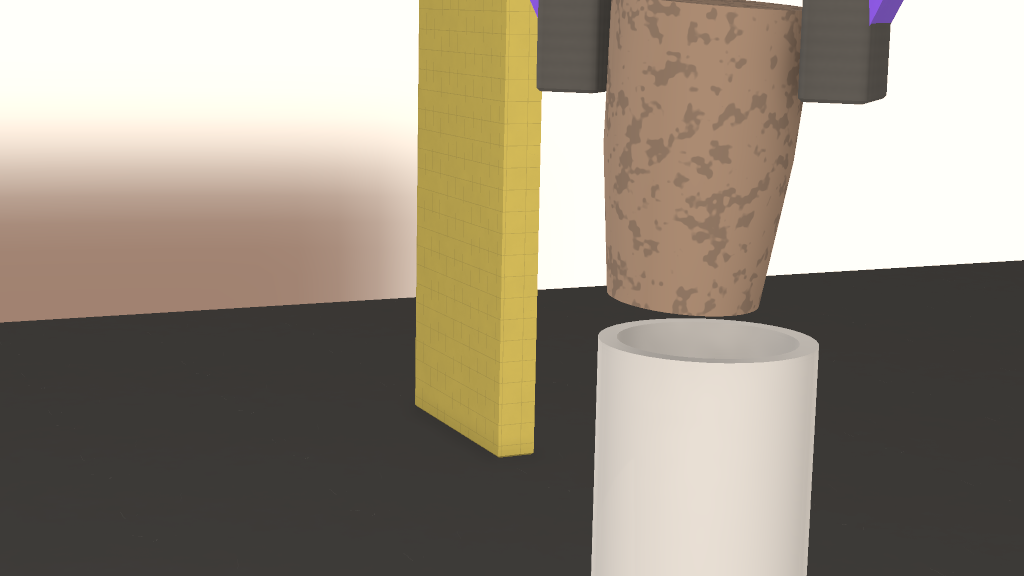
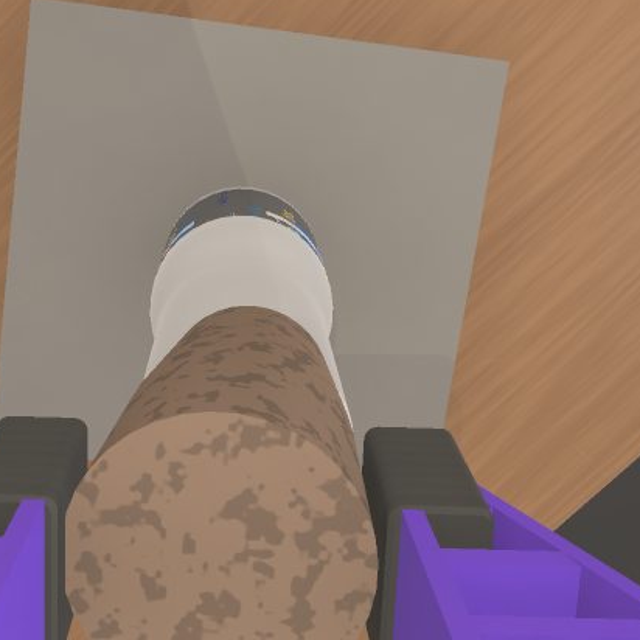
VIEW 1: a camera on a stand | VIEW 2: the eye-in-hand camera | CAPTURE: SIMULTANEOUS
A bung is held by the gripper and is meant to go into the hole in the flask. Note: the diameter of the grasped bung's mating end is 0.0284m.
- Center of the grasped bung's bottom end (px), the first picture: (682, 297)
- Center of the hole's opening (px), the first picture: (707, 339)
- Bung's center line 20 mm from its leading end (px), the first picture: (696, 167)
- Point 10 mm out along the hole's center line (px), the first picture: (710, 278)
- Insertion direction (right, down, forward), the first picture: [-0.02, 0.98, 0.17]
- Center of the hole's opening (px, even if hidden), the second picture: (242, 446)
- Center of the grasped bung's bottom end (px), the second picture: (248, 383)
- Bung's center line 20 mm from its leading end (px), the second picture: (237, 445)
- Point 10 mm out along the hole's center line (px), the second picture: (242, 478)
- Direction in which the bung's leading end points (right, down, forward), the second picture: [0.06, -0.14, 0.99]
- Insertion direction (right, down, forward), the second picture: [-0.01, -0.17, 0.99]
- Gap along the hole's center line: 9 mm
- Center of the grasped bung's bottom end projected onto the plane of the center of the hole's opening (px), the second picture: (247, 359)
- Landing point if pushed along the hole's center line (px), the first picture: (680, 356)

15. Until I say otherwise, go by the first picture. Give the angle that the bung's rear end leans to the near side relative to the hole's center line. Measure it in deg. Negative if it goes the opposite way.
2

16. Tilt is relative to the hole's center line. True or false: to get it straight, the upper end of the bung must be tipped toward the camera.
False

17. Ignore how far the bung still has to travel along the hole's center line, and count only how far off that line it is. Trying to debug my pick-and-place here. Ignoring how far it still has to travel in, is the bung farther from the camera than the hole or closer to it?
Closer

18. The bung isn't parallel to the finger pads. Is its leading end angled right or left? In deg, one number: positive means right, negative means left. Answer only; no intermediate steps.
-4

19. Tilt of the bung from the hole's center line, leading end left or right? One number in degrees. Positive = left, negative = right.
4

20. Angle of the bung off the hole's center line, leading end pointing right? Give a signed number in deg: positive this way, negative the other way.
-4

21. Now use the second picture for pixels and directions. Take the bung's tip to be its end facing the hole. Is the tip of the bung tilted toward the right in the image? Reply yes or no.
yes

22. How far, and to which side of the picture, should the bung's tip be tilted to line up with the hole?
4° to the left
